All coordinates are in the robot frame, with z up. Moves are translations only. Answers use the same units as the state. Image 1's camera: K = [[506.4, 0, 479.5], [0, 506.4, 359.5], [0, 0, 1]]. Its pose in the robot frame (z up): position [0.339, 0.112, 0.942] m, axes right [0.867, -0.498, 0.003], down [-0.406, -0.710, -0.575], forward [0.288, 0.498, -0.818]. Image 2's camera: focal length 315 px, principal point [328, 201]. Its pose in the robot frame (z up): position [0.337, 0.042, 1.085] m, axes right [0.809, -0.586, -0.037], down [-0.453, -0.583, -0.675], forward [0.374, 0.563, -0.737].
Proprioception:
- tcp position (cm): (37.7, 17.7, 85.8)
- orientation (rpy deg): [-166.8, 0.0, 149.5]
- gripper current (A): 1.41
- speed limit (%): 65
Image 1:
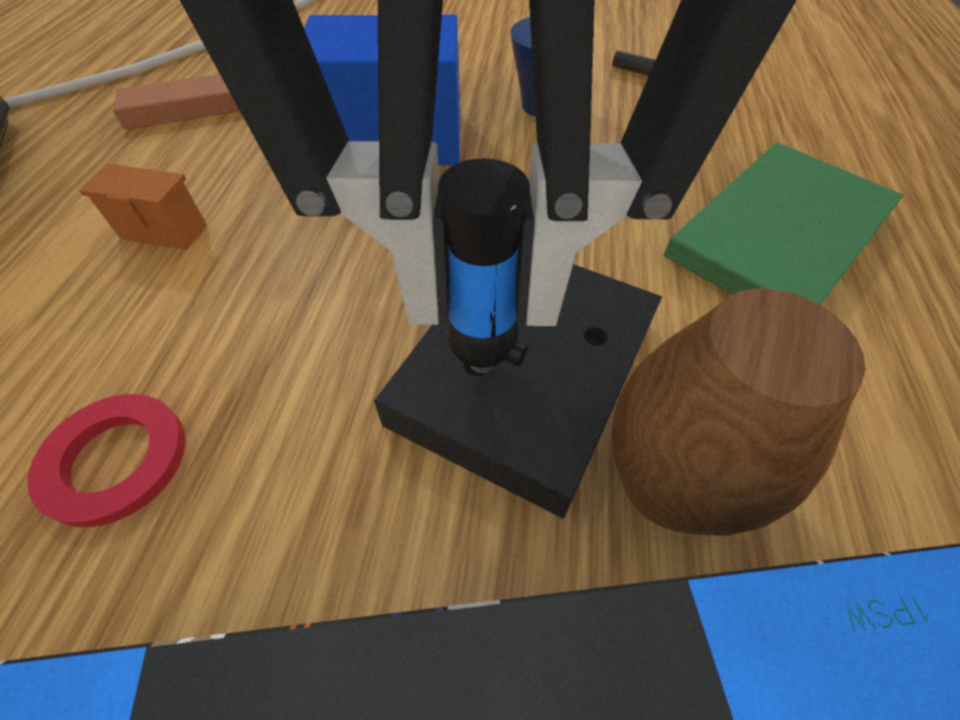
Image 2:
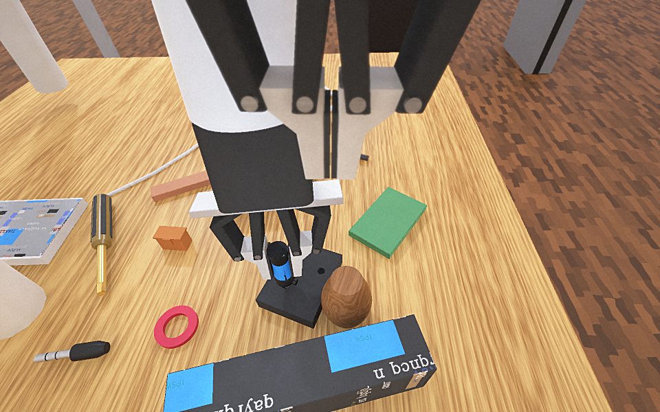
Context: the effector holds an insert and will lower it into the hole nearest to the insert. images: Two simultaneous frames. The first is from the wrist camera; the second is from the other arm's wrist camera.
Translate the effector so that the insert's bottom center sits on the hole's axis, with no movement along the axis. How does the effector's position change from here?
(-0.1, 0.1, 0.0)
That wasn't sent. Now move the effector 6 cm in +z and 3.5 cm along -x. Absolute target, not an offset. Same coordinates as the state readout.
(34.2, 17.7, 91.8)
